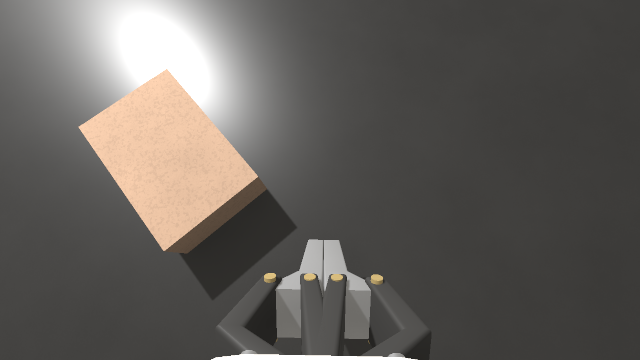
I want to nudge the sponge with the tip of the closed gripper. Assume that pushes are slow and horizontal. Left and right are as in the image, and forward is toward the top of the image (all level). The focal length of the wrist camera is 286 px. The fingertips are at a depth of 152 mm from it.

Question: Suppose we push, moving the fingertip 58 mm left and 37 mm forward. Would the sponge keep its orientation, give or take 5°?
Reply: Yes

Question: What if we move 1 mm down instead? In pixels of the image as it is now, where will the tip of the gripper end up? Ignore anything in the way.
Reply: (323, 257)
